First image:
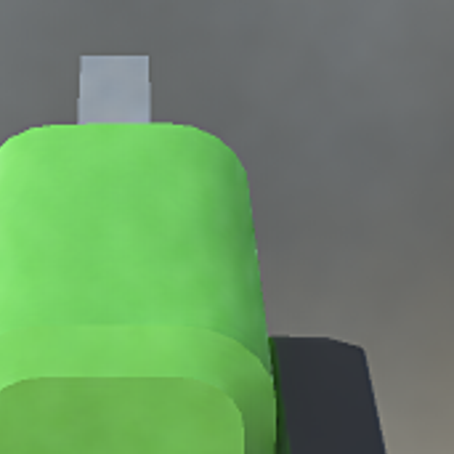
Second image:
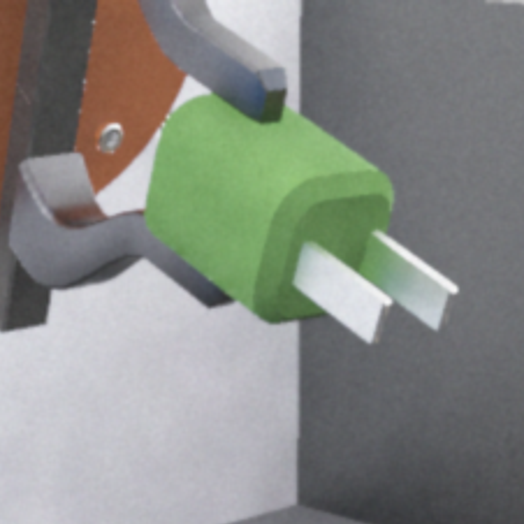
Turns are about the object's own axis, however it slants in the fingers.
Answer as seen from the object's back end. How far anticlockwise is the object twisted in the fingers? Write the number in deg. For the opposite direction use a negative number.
+1.6
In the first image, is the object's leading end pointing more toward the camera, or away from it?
away
